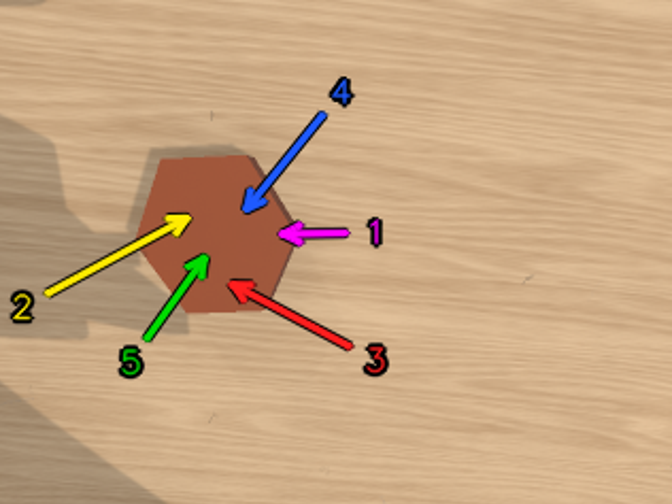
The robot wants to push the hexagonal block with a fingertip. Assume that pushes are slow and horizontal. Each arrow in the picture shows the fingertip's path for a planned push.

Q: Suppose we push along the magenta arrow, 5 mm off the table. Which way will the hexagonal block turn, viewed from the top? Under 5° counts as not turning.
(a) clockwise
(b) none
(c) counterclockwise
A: b
